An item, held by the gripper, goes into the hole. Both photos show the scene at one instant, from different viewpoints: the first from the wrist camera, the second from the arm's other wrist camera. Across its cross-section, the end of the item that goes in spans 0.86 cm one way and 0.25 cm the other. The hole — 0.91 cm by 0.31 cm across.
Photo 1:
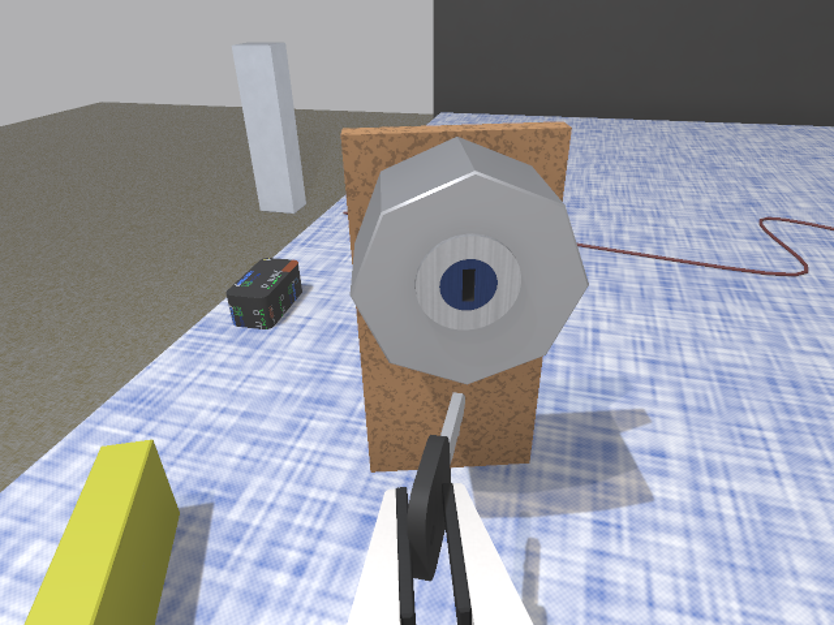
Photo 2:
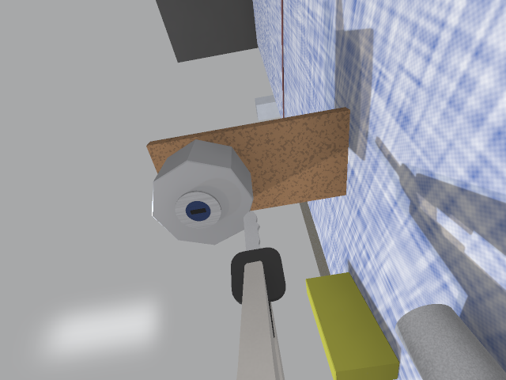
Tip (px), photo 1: [460, 398]
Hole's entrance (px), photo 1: [468, 285]
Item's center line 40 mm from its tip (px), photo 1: [427, 520]
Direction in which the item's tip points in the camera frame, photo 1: [0.24, -0.49, 0.84]
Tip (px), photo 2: [250, 212]
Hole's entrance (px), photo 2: [198, 211]
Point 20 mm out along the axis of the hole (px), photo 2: [193, 234]
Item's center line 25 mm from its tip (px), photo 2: [255, 253]
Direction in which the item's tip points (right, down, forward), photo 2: [-0.09, -0.74, 0.67]
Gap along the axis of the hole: 7 mm
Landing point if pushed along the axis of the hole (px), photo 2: [250, 205]
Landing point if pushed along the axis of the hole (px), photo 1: [457, 382]

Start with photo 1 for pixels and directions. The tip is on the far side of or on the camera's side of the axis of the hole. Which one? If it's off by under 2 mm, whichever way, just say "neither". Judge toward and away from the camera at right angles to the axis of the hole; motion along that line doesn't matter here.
Far side

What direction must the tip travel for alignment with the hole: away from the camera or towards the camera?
Towards

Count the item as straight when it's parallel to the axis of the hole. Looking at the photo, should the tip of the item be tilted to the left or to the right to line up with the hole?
To the left.

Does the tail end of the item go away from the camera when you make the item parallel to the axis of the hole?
Yes

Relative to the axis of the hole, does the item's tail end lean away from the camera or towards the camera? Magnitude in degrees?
Towards, 5°

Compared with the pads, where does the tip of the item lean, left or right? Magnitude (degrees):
Right, 17°

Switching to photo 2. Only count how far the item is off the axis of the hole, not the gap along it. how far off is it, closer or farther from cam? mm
closer, 6 mm

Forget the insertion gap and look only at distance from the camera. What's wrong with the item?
Too close to the camera.
